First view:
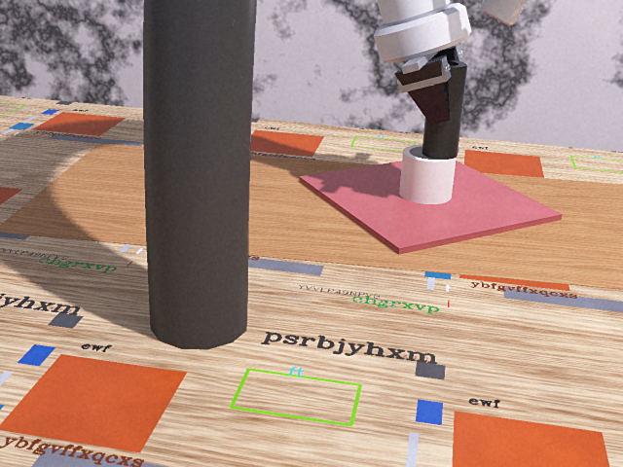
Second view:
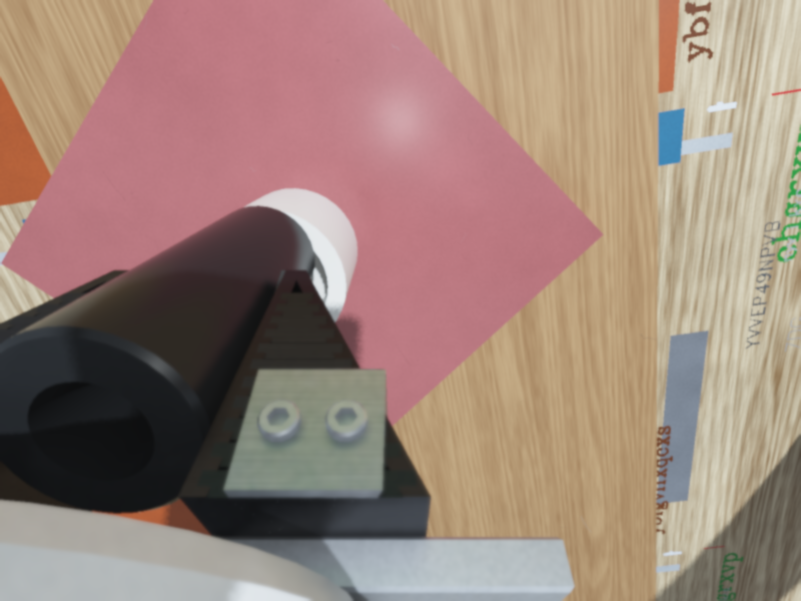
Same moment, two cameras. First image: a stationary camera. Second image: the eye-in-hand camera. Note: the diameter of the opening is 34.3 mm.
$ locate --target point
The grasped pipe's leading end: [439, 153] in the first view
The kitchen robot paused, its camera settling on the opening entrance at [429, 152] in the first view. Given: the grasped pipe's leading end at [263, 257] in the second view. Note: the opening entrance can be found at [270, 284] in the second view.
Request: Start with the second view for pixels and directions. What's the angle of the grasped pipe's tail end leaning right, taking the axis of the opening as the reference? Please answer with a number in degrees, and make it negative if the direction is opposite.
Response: 0
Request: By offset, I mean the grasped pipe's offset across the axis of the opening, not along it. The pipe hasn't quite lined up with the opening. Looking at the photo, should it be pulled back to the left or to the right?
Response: It should be pulled back to the right.
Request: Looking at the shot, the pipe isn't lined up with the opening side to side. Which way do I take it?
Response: Right
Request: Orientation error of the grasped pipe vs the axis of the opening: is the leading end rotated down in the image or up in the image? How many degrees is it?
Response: 0°
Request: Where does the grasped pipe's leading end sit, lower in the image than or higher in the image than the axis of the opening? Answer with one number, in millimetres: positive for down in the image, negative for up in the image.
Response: -8.4
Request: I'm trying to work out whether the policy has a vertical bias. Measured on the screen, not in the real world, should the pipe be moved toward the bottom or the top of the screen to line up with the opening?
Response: Bottom
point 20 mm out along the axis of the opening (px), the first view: [431, 130]
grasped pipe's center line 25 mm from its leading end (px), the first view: [442, 125]
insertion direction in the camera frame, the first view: [-0.04, 0.91, 0.42]
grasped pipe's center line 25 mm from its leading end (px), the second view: [233, 288]
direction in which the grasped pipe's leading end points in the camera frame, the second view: [0.00, -0.39, 0.92]
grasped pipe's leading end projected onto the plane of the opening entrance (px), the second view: [263, 257]
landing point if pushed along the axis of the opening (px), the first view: [439, 153]
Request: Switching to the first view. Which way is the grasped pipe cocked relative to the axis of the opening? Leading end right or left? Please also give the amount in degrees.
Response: 0°
